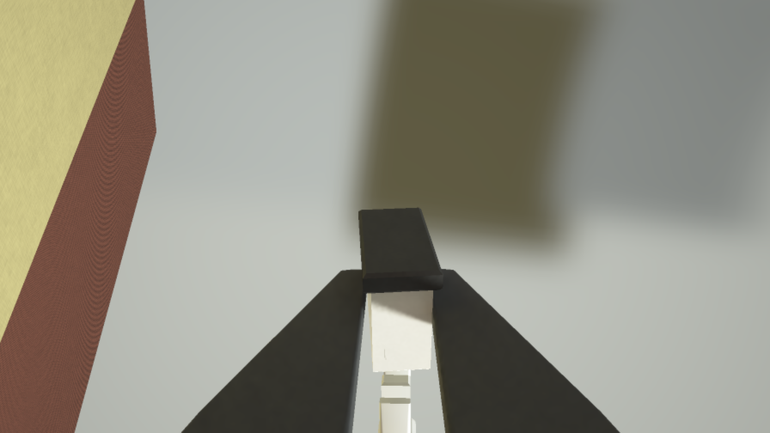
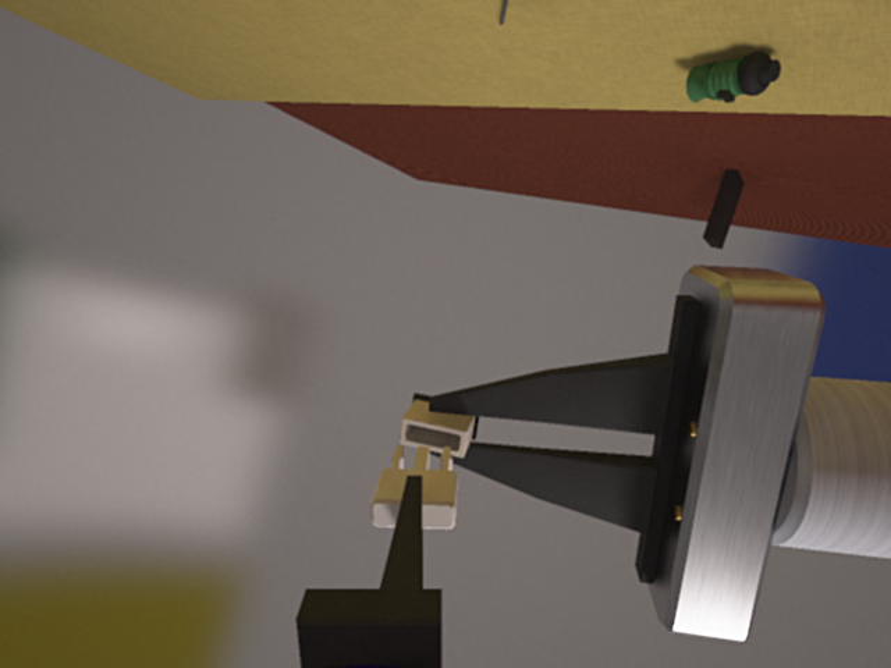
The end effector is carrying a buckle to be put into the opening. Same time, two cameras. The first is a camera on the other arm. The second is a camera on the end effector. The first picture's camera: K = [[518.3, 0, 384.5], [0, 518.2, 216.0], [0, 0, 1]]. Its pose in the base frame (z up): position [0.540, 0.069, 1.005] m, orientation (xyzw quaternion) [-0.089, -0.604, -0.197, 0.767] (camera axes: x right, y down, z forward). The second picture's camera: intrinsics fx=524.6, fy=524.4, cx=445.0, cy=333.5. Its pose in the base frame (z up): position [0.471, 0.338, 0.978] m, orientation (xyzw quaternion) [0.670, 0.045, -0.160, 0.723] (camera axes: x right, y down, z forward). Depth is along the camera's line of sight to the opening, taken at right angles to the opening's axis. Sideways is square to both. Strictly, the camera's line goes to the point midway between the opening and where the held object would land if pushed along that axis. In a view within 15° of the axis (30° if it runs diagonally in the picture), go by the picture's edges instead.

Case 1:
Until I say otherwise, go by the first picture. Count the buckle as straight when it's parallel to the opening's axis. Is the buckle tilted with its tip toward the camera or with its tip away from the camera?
It's tilted 10.1° with its tip away from the camera.

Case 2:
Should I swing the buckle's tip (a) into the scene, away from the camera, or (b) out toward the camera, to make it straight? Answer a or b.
b

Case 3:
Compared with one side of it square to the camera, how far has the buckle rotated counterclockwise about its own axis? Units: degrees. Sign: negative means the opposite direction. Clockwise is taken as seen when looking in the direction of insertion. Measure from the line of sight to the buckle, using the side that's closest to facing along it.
1.6

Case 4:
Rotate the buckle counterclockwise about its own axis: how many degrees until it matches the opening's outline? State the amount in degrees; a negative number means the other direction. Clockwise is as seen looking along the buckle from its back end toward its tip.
-6.8

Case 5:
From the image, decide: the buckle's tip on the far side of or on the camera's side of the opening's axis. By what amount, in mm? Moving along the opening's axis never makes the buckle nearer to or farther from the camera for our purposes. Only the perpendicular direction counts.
camera's side, 0.2 mm

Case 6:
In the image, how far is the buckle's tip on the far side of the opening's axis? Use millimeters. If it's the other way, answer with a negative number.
-0.2
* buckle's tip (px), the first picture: (396, 378)
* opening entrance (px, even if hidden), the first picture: (395, 331)
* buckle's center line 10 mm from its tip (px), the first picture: (396, 415)
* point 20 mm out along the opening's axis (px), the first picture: (395, 398)
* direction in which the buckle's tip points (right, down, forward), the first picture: [-0.01, -0.97, -0.25]
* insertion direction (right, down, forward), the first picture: [-0.01, -0.91, -0.42]
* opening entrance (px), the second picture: (432, 437)
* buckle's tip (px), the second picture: (424, 453)
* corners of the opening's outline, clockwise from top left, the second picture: (406, 423), (461, 435), (458, 452), (404, 440)
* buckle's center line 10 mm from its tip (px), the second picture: (421, 467)
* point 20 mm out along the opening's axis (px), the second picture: (418, 461)
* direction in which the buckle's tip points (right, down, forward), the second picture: [0.05, -0.26, 0.96]
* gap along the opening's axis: 13.7 mm
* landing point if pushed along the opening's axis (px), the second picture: (433, 438)
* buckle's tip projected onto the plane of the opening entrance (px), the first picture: (395, 331)
